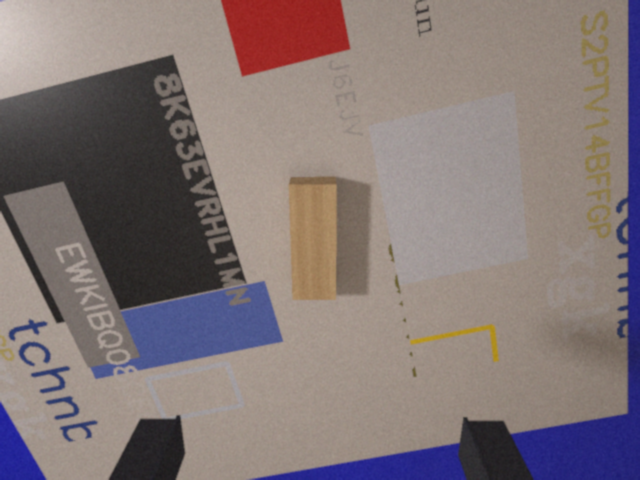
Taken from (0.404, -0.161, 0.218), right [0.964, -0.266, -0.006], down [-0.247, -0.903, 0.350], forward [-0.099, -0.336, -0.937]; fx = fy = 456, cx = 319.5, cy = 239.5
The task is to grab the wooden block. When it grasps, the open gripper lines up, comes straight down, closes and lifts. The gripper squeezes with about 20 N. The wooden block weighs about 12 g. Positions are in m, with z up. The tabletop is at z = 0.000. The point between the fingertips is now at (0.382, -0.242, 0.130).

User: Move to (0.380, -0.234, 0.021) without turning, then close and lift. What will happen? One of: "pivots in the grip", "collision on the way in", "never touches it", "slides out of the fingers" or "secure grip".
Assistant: never touches it

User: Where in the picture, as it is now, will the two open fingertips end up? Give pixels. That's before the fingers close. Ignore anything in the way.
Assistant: (239, 246) and (386, 246)

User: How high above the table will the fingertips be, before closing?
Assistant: 0.021 m

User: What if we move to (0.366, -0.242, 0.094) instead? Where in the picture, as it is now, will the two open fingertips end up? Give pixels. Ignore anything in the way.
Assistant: (170, 359) and (380, 361)

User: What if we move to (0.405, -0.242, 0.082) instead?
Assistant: (286, 314) and (487, 315)
